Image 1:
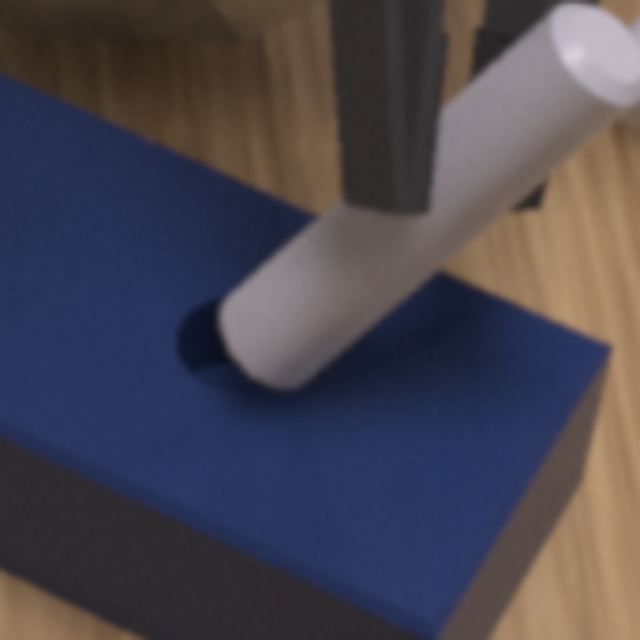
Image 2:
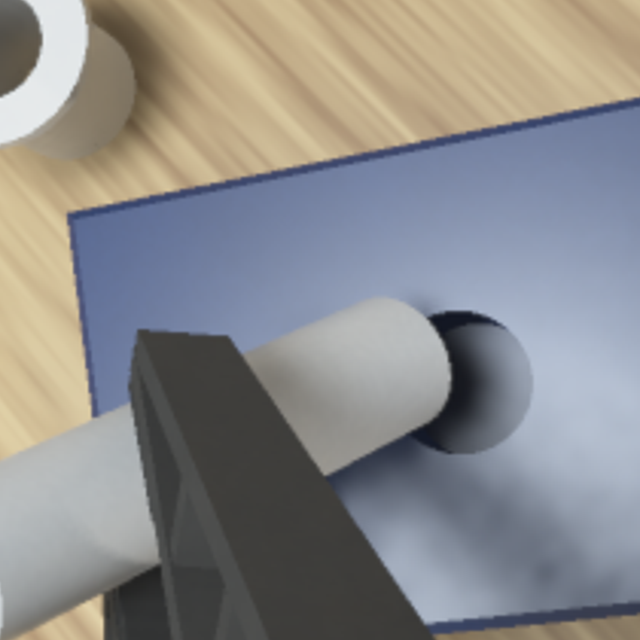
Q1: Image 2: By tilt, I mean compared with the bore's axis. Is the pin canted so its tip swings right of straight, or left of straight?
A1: Right
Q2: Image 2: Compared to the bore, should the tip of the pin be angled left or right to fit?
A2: Left.
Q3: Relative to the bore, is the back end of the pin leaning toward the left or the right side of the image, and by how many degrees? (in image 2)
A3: Toward the left side, 26 degrees
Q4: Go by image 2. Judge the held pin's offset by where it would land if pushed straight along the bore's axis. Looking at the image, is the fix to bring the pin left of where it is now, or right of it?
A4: The fix is to bring it right.
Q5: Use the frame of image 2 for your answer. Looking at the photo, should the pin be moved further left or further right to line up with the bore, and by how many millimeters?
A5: Further right, 3.7 mm
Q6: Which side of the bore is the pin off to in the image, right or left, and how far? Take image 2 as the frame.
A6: Left, 3.7 mm
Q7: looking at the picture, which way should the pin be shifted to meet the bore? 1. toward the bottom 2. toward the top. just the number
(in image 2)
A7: 1
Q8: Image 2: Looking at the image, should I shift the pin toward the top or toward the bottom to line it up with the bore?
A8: Shift it toward the bottom of the image.
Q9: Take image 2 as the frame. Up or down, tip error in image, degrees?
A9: Up 20°
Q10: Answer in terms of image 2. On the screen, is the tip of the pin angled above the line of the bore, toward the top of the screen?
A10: Yes
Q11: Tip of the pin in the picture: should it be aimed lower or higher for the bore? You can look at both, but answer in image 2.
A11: lower
